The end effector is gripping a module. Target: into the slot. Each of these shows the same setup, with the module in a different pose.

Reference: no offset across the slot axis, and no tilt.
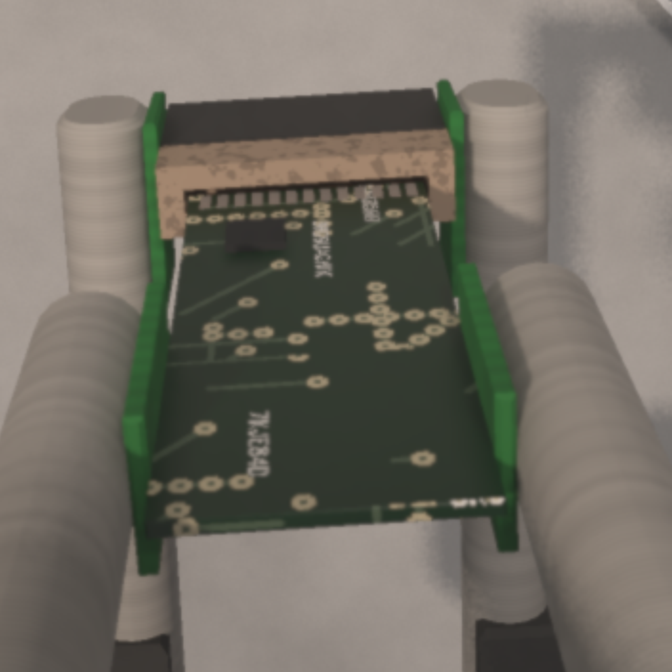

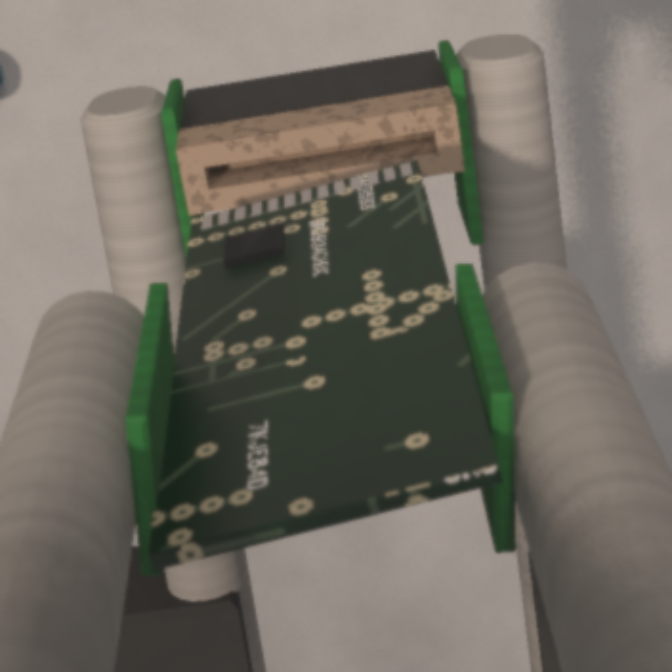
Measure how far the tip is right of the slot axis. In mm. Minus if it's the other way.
-2

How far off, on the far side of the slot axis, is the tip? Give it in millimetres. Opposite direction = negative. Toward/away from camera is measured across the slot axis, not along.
0

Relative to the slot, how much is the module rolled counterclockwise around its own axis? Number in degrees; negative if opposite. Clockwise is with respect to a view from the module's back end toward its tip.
6

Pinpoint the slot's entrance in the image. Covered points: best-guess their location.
(321, 160)

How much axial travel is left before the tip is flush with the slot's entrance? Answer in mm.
10 mm

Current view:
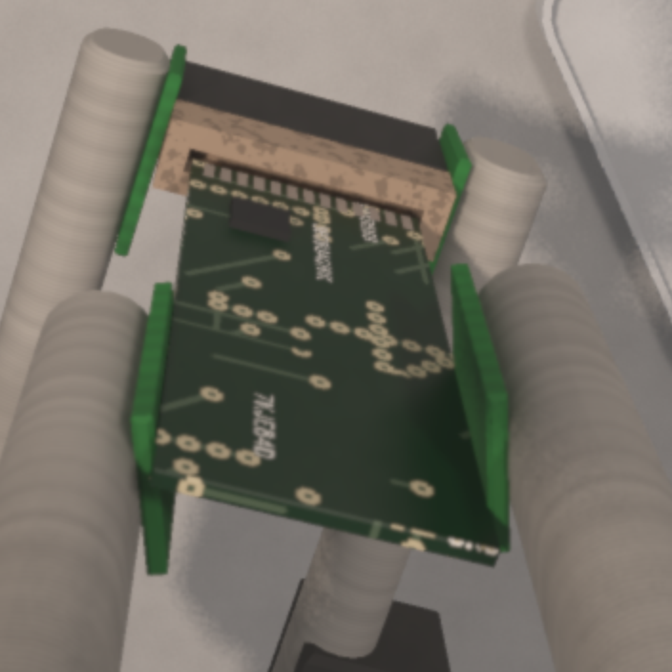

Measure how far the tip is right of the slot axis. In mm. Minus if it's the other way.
0

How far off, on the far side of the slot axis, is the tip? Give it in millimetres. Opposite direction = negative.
0

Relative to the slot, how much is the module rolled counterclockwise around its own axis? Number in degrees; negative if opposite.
0

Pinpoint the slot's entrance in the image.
(304, 191)

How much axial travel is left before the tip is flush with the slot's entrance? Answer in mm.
1 mm

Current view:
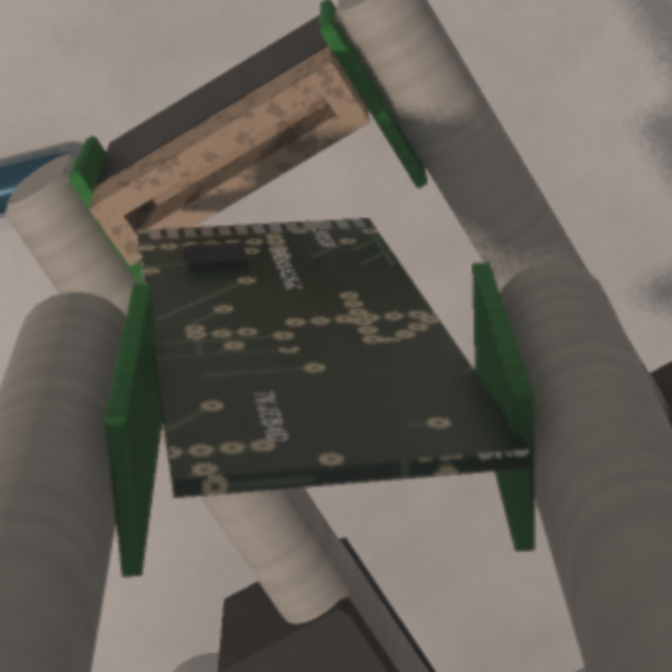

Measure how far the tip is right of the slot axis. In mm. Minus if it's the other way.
3

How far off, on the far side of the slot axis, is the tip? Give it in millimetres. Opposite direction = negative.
5

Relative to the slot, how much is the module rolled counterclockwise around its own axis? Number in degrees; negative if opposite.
-32

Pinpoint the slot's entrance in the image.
(228, 166)

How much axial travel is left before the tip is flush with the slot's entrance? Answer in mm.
7 mm

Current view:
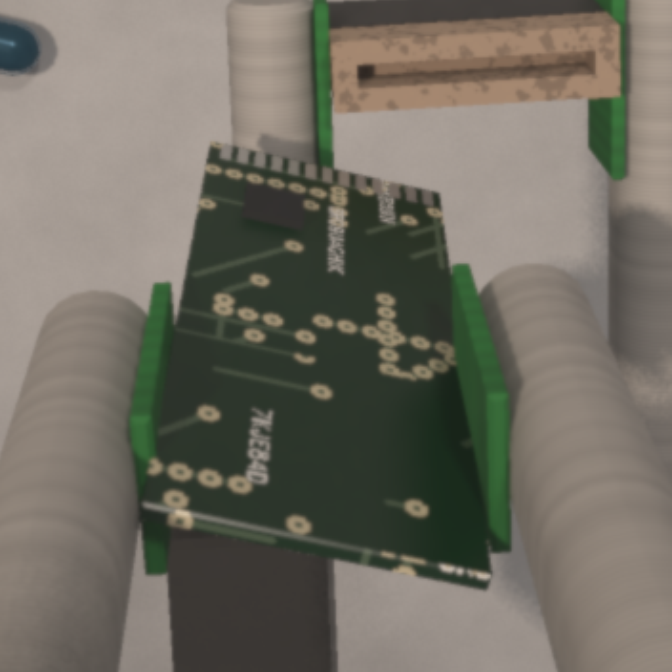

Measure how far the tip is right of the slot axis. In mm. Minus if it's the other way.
-21

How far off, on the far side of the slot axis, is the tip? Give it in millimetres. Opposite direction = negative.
4

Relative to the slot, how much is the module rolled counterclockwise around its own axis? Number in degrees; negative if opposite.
-17

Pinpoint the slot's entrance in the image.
(476, 69)

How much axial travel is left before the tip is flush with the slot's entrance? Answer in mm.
8 mm

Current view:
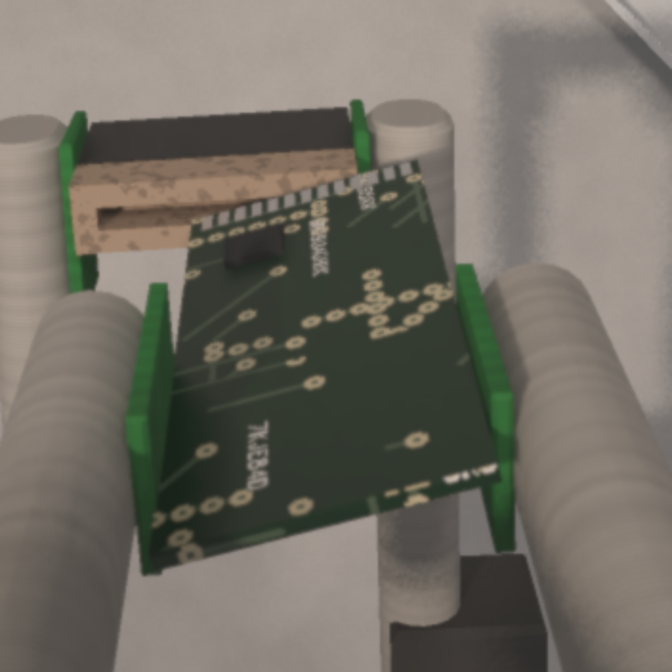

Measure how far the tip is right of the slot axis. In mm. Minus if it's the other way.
11

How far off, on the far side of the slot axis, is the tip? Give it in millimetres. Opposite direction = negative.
-5

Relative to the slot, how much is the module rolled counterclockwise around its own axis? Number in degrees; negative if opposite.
12

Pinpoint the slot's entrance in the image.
(215, 212)

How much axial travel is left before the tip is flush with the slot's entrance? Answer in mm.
5 mm

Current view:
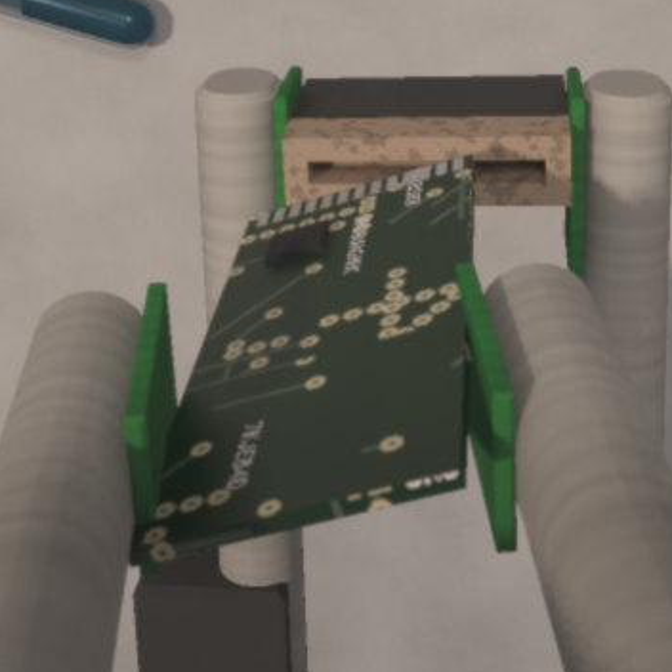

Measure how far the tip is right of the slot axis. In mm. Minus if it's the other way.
-7

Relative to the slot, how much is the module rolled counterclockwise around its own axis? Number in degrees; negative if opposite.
16

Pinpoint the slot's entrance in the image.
(425, 172)

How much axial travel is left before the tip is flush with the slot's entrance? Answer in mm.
7 mm

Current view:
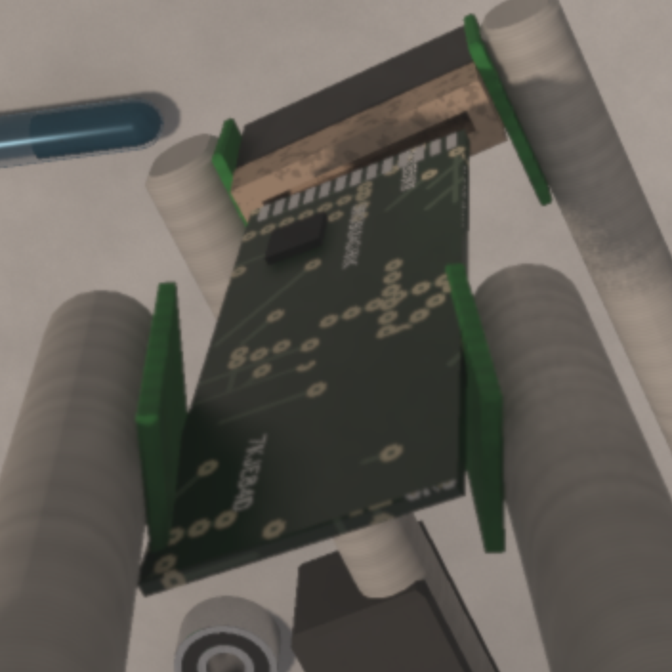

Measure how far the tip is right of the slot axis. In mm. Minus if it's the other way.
-1

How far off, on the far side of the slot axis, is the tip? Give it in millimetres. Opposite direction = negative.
-5

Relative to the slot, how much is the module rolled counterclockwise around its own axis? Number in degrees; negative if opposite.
-1

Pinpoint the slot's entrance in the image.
(367, 166)

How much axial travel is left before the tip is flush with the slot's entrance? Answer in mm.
14 mm
